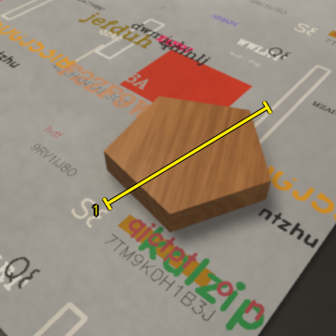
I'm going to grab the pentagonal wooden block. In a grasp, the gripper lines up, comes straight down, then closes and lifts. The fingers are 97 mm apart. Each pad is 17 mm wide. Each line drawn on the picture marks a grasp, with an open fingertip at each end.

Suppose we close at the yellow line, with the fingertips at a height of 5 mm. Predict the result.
It's held firmly, and lifts cleanly.
